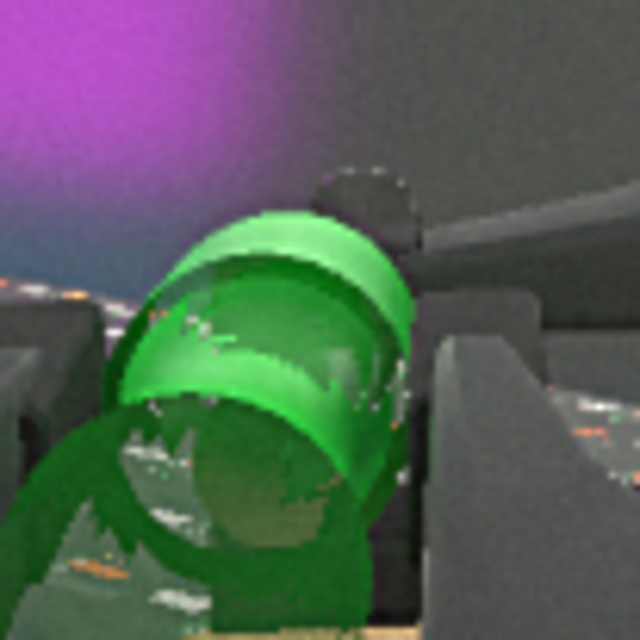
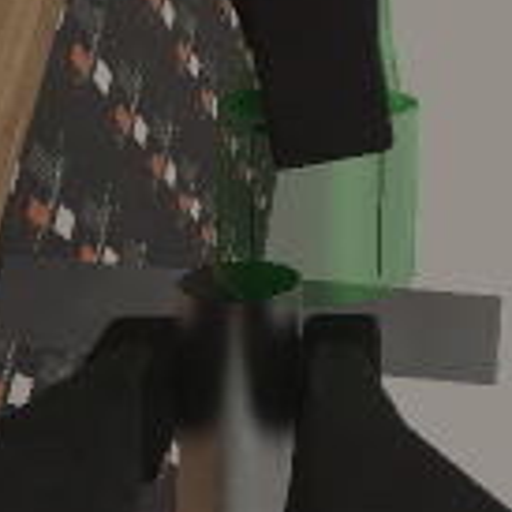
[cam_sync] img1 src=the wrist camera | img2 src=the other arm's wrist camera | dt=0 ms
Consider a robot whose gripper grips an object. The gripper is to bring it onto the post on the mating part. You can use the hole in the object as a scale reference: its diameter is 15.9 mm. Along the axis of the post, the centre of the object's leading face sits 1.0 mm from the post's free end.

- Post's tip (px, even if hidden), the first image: (277, 459)
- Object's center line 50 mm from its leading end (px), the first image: (202, 536)
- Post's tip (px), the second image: (239, 280)
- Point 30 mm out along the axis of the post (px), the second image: (240, 37)
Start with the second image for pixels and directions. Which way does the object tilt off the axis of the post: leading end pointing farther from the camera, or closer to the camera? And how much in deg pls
0 degrees
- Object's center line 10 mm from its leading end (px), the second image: (317, 193)
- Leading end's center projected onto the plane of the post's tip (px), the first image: (284, 350)
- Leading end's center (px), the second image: (316, 273)
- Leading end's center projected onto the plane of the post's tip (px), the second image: (316, 280)
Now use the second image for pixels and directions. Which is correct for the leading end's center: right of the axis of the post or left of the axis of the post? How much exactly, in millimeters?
Right, 9.3 mm
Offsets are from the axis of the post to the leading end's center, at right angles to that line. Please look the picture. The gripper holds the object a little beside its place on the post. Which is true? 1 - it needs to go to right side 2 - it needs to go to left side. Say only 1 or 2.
2
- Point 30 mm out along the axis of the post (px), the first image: (235, 578)
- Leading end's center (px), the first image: (283, 352)
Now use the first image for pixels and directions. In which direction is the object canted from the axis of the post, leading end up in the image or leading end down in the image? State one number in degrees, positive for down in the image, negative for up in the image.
0
